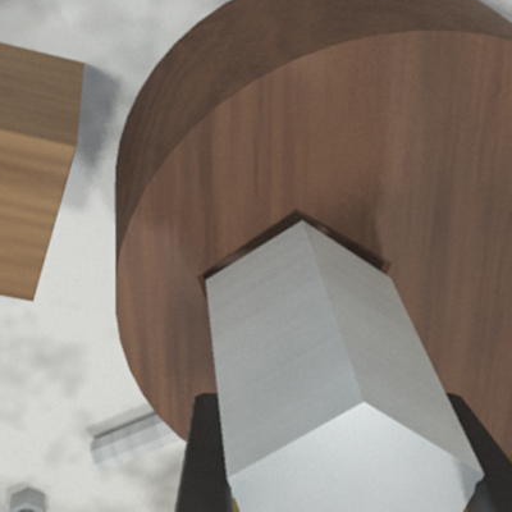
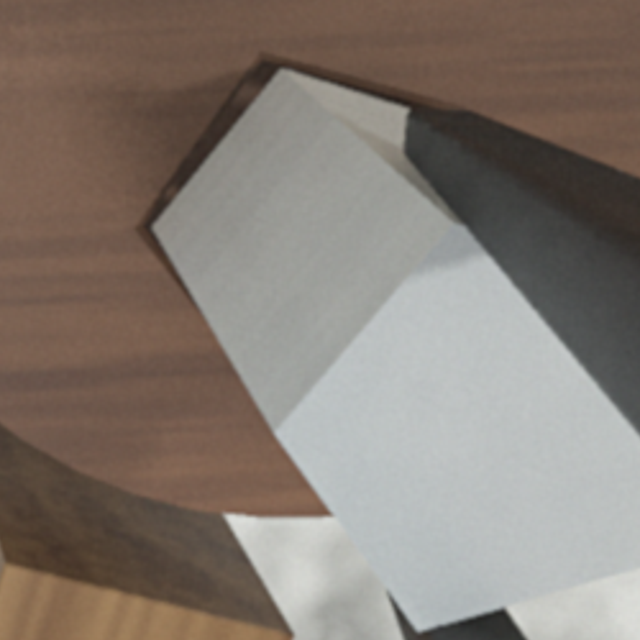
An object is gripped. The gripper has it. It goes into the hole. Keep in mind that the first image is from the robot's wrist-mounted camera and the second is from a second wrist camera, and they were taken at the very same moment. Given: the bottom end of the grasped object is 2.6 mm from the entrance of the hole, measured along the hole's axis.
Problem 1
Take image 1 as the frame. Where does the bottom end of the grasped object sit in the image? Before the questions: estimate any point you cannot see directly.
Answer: [296, 304]

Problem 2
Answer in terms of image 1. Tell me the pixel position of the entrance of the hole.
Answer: [294, 295]

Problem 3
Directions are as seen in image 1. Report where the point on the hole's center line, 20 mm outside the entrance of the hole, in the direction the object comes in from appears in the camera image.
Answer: [318, 371]

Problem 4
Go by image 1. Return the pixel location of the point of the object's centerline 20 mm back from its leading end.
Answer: [317, 379]

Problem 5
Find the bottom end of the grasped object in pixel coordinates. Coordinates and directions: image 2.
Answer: [324, 227]

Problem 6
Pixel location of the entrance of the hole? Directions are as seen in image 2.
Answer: [316, 219]

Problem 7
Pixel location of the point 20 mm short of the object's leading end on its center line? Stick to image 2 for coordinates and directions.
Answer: [393, 304]

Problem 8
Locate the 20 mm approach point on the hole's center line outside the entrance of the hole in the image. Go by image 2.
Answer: [390, 285]

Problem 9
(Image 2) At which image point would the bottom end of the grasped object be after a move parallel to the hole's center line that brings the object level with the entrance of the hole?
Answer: [316, 219]

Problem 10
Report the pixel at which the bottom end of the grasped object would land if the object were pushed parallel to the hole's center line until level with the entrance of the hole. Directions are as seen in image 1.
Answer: [293, 295]

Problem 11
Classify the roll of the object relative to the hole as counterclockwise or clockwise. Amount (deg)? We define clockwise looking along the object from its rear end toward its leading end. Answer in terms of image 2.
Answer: clockwise, 2 degrees

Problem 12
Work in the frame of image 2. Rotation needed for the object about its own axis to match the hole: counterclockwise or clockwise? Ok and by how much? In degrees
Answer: counterclockwise, 2 degrees

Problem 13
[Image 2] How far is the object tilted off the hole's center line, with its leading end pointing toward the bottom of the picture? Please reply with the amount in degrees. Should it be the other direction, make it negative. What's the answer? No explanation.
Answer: -2

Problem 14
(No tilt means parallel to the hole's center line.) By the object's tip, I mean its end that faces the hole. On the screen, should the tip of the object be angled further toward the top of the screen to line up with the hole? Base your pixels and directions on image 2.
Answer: No

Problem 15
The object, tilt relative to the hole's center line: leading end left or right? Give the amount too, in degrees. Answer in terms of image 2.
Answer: right, 2 degrees
